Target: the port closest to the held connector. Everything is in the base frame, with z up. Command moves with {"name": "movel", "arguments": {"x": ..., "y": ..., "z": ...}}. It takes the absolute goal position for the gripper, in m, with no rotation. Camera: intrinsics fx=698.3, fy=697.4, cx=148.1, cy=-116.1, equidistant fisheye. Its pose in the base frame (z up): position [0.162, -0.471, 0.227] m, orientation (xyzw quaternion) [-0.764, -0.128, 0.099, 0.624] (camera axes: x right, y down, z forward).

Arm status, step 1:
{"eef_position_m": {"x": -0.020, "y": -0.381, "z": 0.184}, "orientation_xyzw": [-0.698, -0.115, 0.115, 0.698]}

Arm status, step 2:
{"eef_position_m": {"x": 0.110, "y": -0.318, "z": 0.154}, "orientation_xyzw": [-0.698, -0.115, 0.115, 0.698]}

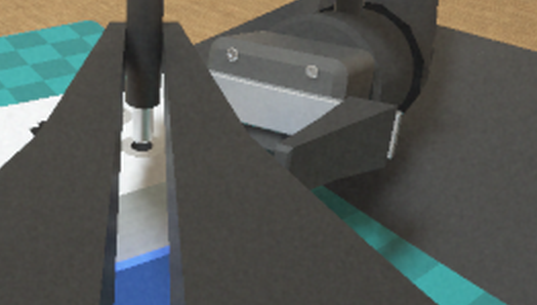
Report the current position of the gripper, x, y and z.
{"x": 0.110, "y": -0.318, "z": 0.154}

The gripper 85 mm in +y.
{"name": "movel", "arguments": {"x": 0.110, "y": -0.233, "z": 0.154}}

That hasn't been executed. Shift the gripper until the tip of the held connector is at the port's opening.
{"name": "movel", "arguments": {"x": 0.108, "y": -0.314, "z": 0.149}}

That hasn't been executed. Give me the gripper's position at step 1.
{"x": -0.020, "y": -0.381, "z": 0.184}
